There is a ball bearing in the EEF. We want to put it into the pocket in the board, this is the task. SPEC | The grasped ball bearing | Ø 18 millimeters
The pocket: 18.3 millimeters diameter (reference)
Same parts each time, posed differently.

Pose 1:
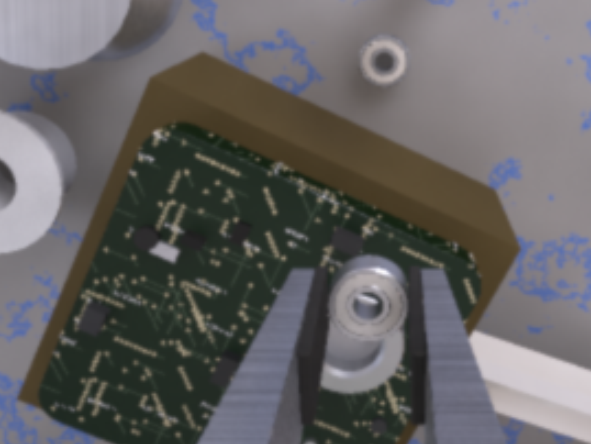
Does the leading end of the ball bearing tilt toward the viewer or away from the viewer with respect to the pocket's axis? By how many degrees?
0 deg

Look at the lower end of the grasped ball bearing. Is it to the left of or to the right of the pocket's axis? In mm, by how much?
right, 4 mm

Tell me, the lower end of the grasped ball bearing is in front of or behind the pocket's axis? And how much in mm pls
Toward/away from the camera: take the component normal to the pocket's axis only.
in front, 31 mm

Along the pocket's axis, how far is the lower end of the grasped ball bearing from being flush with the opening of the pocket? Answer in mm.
22 mm

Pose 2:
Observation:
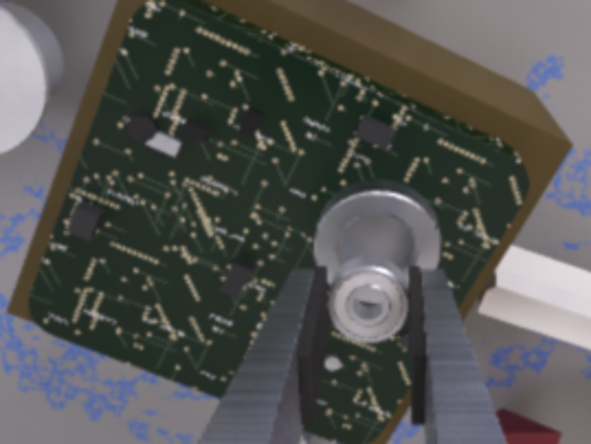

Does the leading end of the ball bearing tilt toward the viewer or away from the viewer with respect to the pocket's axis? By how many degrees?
away, 8 deg

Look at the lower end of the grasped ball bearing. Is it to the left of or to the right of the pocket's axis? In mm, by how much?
left, 1 mm

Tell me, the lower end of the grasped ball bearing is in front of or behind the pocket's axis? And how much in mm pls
behind, 5 mm

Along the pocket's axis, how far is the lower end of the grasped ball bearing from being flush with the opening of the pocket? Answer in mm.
10 mm

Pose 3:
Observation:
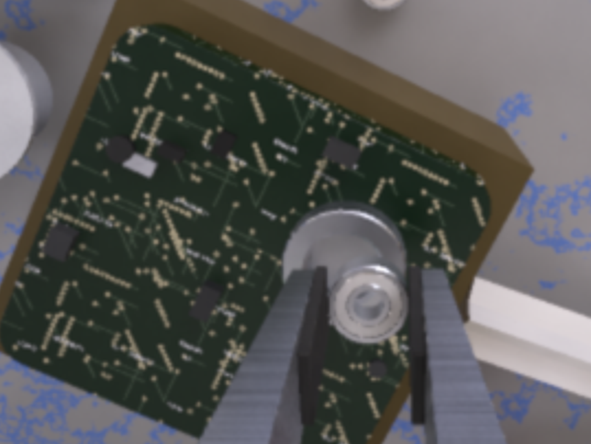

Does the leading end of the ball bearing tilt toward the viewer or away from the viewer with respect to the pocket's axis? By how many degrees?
away, 3 deg

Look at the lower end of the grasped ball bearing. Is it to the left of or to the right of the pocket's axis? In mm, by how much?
right, 7 mm

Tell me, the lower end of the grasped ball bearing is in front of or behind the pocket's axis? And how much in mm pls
in front, 1 mm

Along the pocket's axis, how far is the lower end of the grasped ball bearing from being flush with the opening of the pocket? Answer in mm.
11 mm

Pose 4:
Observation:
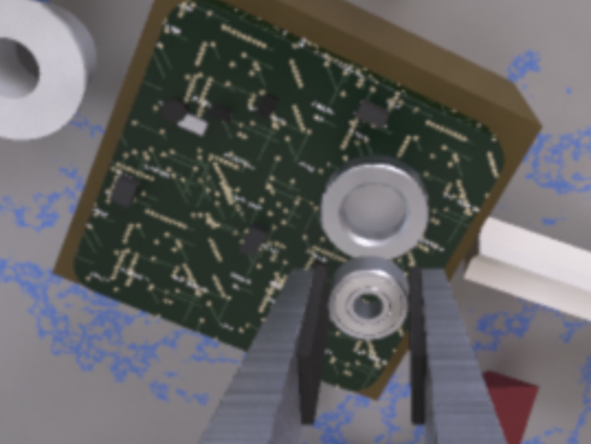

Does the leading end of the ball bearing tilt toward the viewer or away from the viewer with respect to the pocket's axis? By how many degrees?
0 deg

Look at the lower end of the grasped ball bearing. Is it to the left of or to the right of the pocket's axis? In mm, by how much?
0 mm

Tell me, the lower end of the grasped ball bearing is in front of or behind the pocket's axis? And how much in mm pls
0 mm

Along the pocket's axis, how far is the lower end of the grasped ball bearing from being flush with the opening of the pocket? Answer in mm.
34 mm

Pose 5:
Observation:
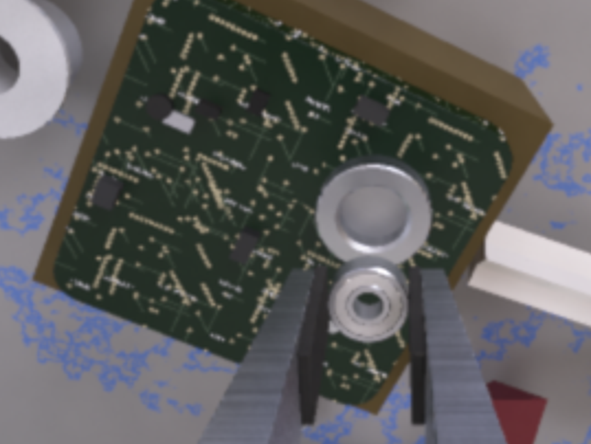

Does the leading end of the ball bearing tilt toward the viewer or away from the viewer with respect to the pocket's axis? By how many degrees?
away, 6 deg

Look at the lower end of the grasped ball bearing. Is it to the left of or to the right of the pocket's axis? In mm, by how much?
0 mm

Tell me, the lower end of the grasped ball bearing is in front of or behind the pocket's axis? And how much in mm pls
behind, 5 mm

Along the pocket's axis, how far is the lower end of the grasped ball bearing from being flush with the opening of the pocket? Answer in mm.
24 mm

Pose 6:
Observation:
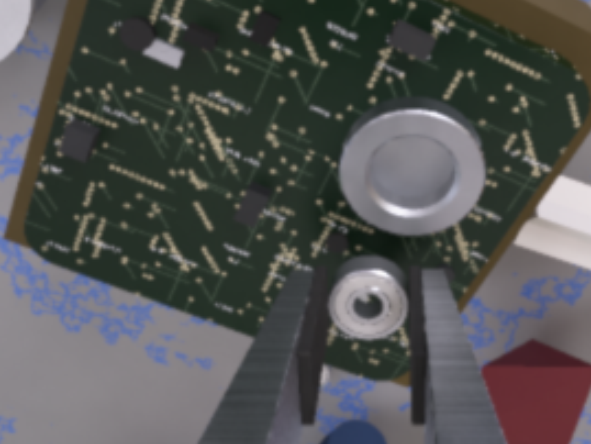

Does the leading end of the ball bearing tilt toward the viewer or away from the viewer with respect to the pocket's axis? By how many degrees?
away, 7 deg

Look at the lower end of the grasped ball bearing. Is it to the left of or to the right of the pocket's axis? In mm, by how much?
left, 8 mm

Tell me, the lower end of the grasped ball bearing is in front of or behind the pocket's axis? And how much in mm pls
behind, 30 mm

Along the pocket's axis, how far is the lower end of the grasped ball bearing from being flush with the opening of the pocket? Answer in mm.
1 mm

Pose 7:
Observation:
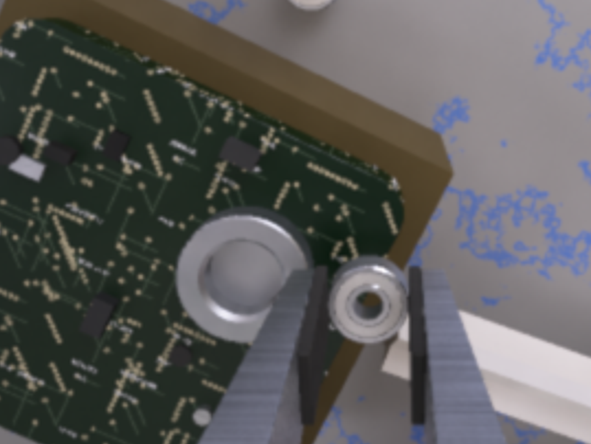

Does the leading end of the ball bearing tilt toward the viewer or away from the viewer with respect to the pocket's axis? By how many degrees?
0 deg

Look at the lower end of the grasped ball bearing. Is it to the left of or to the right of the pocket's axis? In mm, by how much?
right, 29 mm

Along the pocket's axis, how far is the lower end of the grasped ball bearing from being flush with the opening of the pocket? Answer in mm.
1 mm

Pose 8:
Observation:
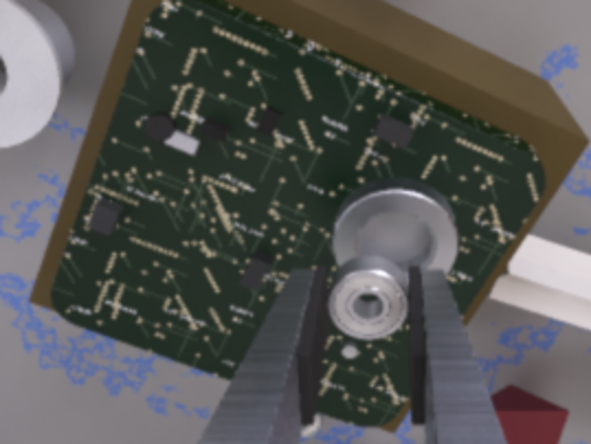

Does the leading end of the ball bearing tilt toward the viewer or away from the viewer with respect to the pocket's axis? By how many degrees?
away, 3 deg

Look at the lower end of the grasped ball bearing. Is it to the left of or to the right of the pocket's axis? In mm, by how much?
left, 6 mm

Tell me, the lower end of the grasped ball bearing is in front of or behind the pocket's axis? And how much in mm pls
behind, 4 mm

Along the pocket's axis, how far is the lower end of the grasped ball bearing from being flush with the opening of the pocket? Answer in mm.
11 mm
